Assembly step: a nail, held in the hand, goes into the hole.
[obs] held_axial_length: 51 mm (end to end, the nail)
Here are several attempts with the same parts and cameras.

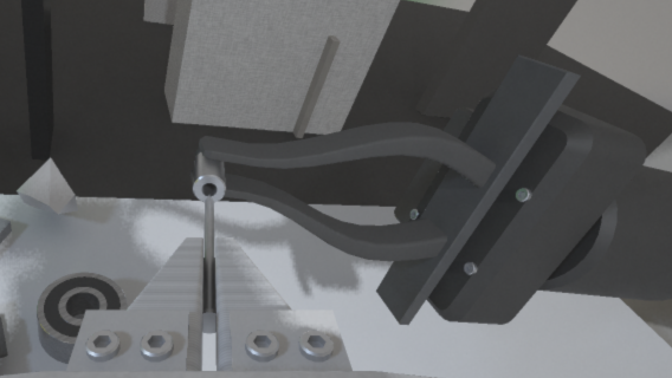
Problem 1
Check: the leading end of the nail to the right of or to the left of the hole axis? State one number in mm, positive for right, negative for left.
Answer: 0

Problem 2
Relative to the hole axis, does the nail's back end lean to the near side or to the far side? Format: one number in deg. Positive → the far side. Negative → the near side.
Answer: 0

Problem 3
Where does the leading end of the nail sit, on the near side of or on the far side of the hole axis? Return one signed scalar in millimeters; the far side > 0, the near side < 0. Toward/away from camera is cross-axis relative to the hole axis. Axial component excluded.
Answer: 0

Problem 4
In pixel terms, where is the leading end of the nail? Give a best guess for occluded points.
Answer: [209, 195]

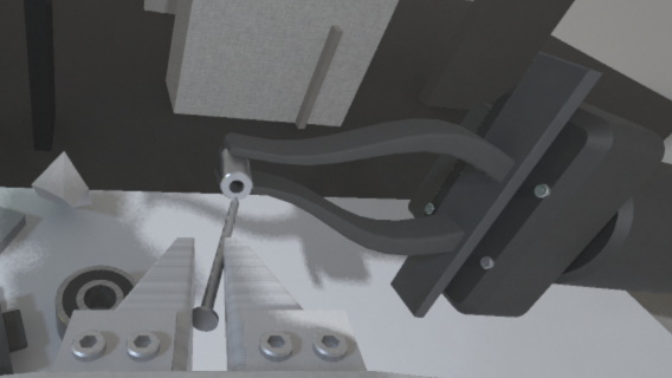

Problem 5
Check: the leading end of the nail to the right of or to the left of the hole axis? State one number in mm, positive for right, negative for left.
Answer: 0

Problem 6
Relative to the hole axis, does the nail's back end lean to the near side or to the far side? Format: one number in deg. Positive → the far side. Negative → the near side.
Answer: -3

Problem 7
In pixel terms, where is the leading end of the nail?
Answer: [236, 197]

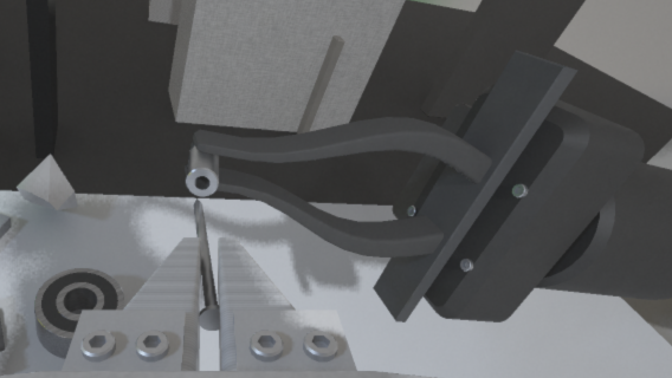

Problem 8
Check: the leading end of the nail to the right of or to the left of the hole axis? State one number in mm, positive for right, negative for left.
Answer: -1

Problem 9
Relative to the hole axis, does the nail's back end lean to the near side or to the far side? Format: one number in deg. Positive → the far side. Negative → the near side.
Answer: -3

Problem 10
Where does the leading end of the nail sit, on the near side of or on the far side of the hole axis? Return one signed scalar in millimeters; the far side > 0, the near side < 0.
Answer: 3

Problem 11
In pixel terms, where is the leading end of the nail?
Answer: [197, 199]
